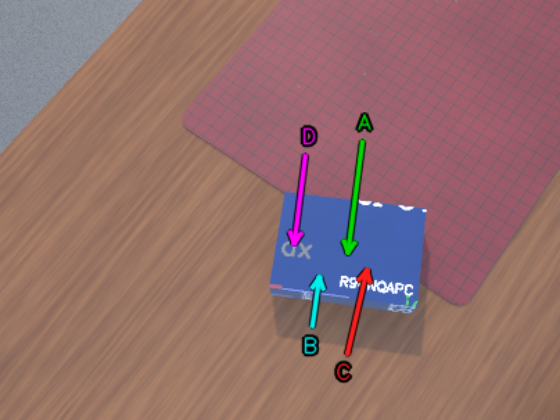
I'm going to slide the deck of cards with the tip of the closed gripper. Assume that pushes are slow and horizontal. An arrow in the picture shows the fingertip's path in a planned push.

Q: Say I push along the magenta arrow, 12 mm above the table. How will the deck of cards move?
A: It slides, and turns counterclockwise by about 35° (seen from above).

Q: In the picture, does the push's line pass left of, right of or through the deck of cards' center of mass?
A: Left of it

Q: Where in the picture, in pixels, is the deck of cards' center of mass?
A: (347, 252)

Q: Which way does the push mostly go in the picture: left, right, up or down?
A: down
